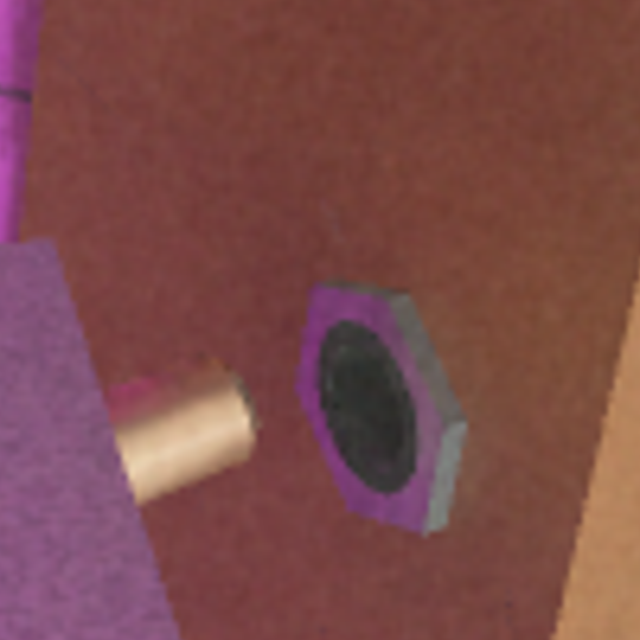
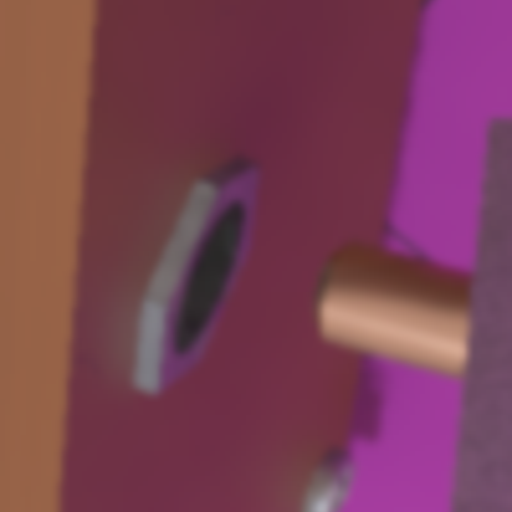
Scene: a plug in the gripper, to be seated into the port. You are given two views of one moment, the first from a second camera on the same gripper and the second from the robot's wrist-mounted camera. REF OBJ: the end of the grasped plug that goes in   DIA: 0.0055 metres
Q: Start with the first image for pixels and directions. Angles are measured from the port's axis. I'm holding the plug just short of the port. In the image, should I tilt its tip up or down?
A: Down
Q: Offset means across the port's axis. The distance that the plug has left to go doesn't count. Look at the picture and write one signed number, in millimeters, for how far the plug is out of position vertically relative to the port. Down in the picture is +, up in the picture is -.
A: -2.0 mm
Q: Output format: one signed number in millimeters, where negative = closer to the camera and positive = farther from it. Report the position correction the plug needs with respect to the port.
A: -1.7
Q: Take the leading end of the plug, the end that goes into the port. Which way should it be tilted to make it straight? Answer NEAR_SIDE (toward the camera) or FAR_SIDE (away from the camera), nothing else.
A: FAR_SIDE
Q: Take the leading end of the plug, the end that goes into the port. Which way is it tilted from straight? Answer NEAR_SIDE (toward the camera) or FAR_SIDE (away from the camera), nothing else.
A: NEAR_SIDE
